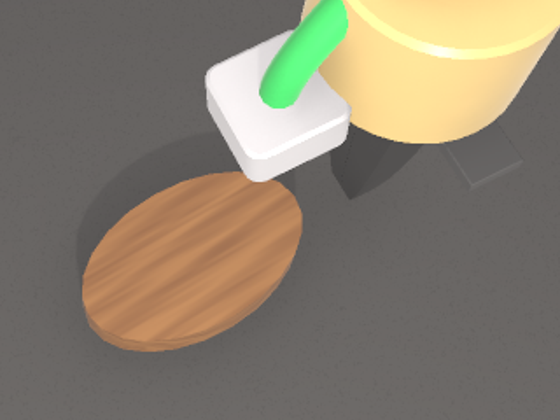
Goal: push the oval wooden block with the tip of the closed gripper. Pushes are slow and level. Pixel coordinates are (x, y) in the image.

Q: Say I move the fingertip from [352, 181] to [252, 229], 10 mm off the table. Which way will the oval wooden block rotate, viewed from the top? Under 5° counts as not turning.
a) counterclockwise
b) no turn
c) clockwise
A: b
